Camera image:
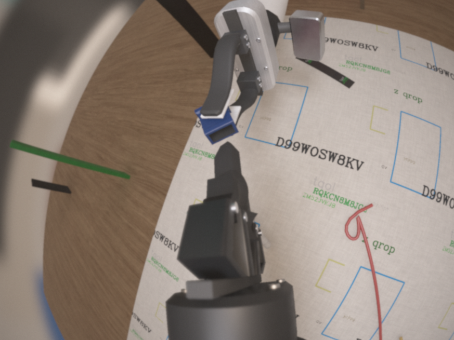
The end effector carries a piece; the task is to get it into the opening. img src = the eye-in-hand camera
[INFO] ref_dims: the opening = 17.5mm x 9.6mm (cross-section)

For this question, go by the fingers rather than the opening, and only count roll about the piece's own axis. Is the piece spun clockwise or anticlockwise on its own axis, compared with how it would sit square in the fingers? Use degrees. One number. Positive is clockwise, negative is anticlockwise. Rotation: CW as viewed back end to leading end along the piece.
-26

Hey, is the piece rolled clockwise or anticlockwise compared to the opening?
anticlockwise

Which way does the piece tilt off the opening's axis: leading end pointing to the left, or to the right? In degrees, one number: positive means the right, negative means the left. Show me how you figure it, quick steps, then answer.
Leading end at [225, 144]
20 mm back along its center line: [227, 170]
If it were straight, that would be at [235, 168]
The difference has a component of 7.8 px to the left
At about 1.66 px/mm, that's 7.8 / 1.66 = 4.7 mm
Its back end leans asin(4.7 / 20) = 14° that way, so its leading end points to the right
So: 14

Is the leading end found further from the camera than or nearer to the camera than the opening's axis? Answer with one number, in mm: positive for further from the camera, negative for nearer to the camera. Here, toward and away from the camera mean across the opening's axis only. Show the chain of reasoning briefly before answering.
Leading end at [225, 144], opening at [222, 133]
Gap along the axis ≈ 11.4 mm
Pushed straight in, it lands at [221, 132]
Its miss has a component of 1.2 px nearer to the camera
Scale that way ≈ 0.96 px/mm
Offset = 1.2 / 0.96 = 1.2 mm
So: -1.2

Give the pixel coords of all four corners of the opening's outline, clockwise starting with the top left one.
[208, 135], [231, 123], [235, 132], [213, 142]

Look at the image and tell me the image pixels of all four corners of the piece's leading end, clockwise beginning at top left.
[220, 146], [227, 141], [231, 143], [223, 148]

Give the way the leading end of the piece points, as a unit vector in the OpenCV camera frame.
[-0.07, -0.89, 0.46]

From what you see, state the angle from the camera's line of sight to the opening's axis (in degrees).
48°

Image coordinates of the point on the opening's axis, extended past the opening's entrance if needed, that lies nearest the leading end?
[227, 145]
